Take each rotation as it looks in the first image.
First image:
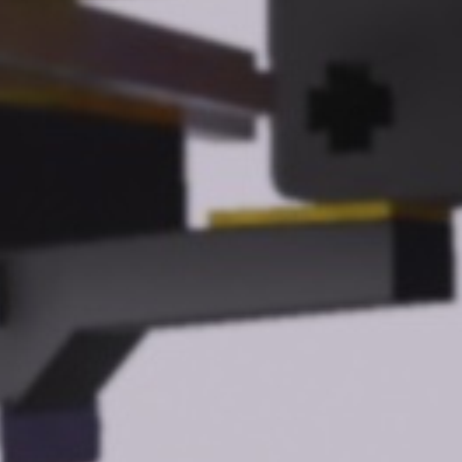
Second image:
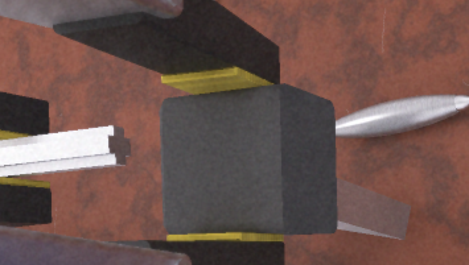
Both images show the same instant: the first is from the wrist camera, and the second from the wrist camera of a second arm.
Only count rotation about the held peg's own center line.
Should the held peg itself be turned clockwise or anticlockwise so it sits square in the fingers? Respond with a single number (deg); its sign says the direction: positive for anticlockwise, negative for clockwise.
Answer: +1
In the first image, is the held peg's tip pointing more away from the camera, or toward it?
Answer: Away
